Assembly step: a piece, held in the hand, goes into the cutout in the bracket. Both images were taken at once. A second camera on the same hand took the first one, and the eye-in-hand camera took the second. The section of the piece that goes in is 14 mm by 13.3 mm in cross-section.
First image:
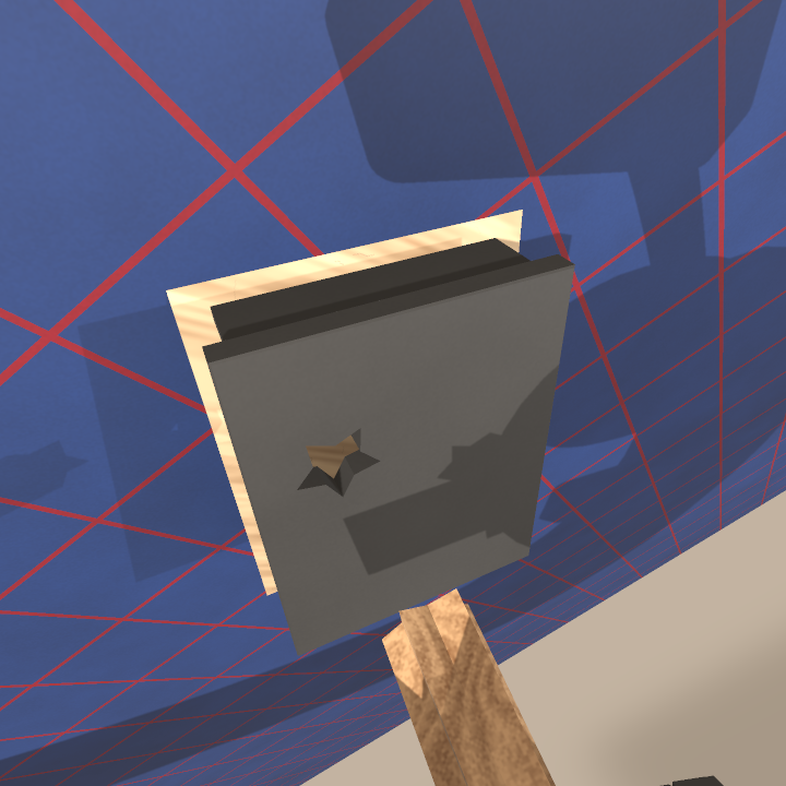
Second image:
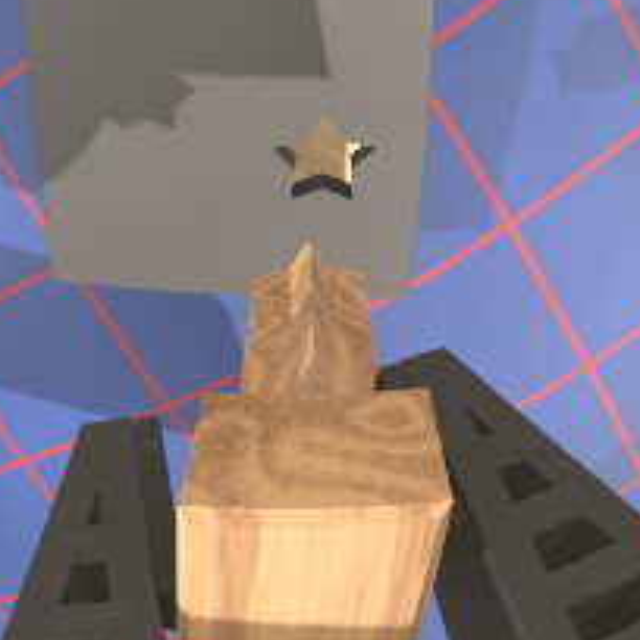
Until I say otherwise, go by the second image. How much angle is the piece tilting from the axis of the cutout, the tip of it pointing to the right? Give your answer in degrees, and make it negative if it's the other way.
-3
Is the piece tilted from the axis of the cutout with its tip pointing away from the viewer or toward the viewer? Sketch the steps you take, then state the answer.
If it were straight, the piece would be seen about 38° from end-on
It's seen about 28° from end-on
Its tail end leans 38 - 28 = 10° toward the viewer, so its tip points away from the viewer
Answer: Away
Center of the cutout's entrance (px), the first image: (338, 465)
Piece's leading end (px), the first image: (426, 615)
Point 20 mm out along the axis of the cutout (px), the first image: (378, 543)
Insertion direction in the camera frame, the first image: [-0.40, -0.55, 0.73]
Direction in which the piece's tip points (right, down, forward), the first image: [-0.36, -0.69, 0.62]
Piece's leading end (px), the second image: (307, 289)
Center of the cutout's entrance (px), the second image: (323, 162)
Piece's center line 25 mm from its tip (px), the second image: (309, 397)
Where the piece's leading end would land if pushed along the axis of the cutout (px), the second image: (315, 162)
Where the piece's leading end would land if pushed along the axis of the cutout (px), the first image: (344, 462)
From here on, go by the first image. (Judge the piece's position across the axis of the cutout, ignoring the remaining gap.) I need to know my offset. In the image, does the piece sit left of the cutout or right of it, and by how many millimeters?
Right of it, 1.3 mm
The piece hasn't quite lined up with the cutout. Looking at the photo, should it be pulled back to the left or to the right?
It should be pulled back to the left.
